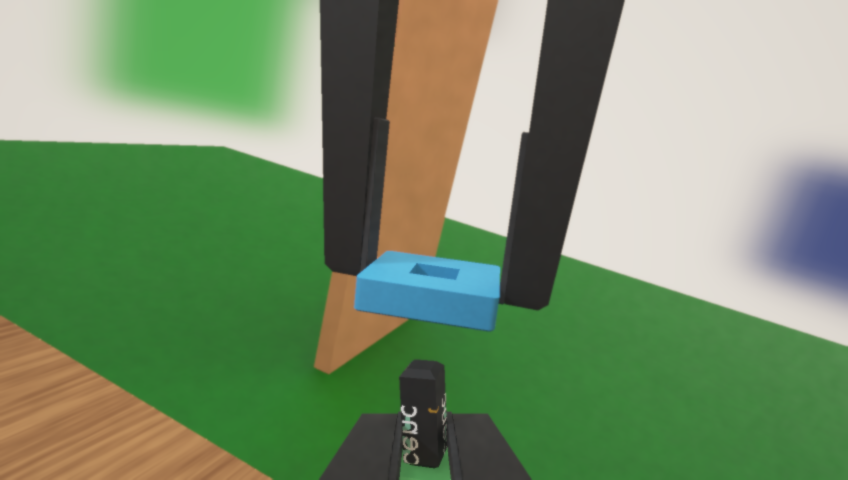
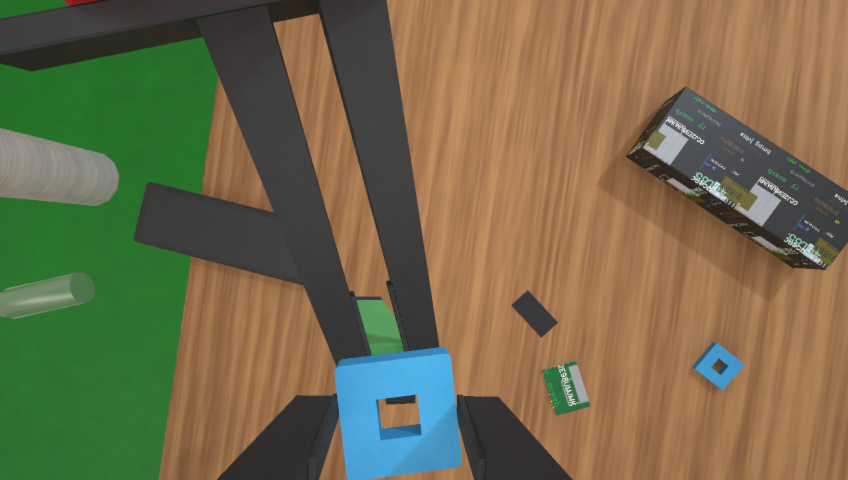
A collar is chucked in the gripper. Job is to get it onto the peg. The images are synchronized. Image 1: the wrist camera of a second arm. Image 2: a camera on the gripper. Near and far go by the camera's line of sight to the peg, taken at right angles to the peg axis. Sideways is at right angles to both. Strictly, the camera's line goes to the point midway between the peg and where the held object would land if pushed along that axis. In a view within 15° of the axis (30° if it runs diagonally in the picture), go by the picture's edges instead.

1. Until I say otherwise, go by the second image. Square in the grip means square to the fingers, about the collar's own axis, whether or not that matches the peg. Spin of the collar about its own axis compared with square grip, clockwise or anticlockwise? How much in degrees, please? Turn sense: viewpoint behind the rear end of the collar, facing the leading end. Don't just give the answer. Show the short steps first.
Across its leading end, its midline runs from (343, 413) to (453, 400)
Square in the fingers, that would run from (343, 406) to (453, 407)
So it's rolled about 8° anticlockwise
Answer: anticlockwise, 8°

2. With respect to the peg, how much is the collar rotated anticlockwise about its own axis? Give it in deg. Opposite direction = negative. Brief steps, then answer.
Across its leading end, its midline runs from (343, 413) to (453, 400)
Matched to the peg, that would run from (343, 406) to (453, 407)
So it's rolled about 8° anticlockwise
Answer: 8

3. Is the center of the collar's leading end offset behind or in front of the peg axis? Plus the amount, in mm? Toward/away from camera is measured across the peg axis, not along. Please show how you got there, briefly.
The second image: leading end at (398, 406), peg at (402, 391)
The first image: leading end at (431, 301), peg at (422, 364)
Let g be the gap along the axis, d the offset away from the second image's camera, and s the offset to the right in the second image
s ≈ -2.0 mm
In the second image it looks 2.4 mm out along the axis: 0.36 g + 0.93 d + 0.02 s = 2.4
In the first image it looks 10.8 mm out along the axis: 0.93 g + 0.37 d - 0.05 s = 10.8
Solving: g = 12.4 mm, d = -2.2 mm
Answer: in front, 2.2 mm

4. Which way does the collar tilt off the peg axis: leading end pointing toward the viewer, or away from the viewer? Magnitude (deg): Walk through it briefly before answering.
Leading end at (398, 406)
10 mm back along its center line: (398, 427)
If it were straight, that would be at (407, 426)
The difference has a component of 3.4 px toward the viewer
At about 5.21 px/mm, that's 3.4 / 5.21 = 0.7 mm
Its rear end leans asin(0.7 / 10) = 4° that way, so its leading end points away from the viewer
Answer: away, 4°

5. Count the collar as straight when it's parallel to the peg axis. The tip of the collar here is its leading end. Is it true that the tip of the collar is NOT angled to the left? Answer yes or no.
yes
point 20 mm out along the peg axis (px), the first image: (417, 257)
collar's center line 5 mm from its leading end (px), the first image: (435, 273)
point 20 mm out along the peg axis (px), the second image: (418, 426)
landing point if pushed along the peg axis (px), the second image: (390, 386)
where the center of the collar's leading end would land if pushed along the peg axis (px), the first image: (434, 368)

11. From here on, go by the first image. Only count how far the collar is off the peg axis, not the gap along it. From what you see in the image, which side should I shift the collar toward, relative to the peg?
The left

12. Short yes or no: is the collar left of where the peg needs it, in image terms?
No
